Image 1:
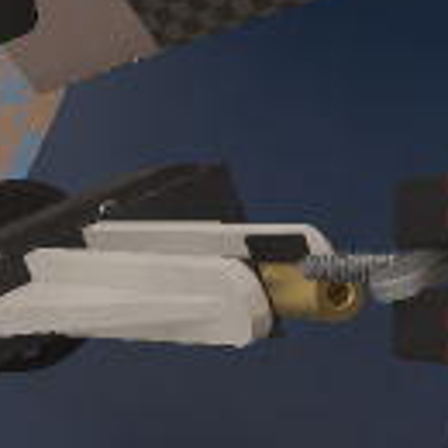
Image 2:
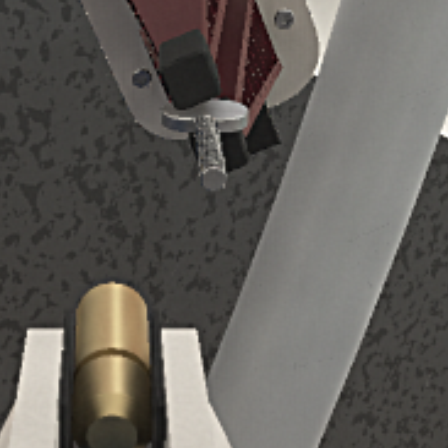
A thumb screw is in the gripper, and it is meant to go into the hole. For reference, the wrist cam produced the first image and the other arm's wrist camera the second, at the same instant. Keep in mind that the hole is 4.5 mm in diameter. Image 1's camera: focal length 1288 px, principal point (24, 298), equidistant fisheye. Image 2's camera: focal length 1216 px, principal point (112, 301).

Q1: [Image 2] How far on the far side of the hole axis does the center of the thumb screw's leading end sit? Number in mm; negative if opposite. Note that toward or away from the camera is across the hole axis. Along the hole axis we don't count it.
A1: -9

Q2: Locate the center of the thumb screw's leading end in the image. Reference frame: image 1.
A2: (311, 267)

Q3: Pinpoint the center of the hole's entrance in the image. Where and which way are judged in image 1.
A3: (339, 292)

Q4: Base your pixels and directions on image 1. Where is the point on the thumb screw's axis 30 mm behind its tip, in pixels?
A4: (429, 268)

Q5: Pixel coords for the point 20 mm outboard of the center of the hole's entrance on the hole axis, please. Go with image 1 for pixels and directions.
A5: (408, 295)

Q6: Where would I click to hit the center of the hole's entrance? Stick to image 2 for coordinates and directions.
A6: (112, 314)

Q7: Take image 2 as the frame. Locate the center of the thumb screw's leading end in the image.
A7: (213, 179)

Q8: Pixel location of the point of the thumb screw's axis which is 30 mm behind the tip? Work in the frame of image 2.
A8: (204, 113)

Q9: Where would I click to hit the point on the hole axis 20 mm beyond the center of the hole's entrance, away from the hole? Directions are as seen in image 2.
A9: (112, 252)

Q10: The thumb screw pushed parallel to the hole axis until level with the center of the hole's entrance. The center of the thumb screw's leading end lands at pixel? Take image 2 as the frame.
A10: (226, 240)

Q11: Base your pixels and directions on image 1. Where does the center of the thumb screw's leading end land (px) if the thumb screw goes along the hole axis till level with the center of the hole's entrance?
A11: (242, 266)

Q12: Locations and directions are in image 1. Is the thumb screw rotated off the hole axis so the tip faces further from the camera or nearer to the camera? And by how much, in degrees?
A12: further, 1 degree
